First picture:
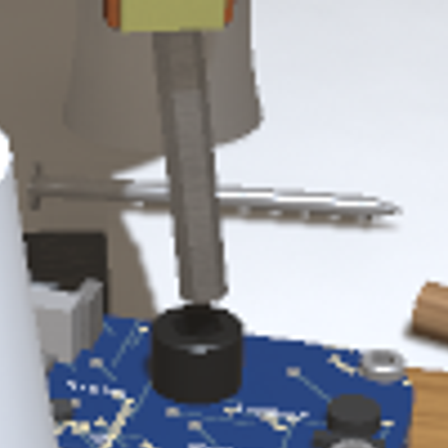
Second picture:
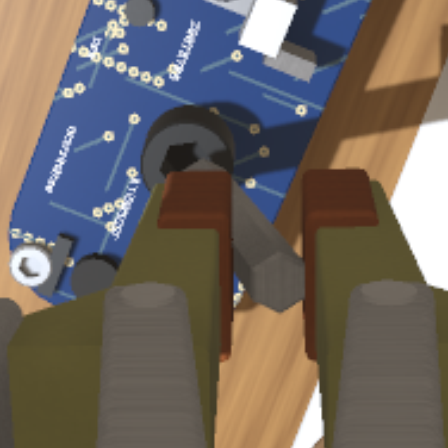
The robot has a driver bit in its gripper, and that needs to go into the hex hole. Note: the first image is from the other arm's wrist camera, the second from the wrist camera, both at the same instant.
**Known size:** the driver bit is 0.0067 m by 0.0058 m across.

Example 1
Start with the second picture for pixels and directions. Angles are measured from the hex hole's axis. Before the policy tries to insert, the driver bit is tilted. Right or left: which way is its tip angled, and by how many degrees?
Left, 10 degrees
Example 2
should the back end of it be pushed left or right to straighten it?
left
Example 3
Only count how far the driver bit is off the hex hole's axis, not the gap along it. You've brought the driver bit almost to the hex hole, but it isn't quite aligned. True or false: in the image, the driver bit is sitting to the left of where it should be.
False
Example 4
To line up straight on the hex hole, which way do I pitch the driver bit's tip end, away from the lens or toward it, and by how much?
Toward the lens, 7°
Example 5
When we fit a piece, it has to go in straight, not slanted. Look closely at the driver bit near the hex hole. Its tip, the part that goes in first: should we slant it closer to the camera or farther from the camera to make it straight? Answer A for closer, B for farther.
A
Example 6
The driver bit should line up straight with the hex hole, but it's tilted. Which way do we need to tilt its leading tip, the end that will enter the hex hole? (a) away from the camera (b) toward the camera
b
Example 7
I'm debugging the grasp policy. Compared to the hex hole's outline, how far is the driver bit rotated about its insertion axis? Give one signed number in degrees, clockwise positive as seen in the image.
-23°
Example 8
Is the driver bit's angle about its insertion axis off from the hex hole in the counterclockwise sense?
Yes.
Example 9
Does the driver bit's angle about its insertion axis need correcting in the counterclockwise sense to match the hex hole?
No.
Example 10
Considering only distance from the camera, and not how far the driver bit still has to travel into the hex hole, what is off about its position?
It is too far from the camera
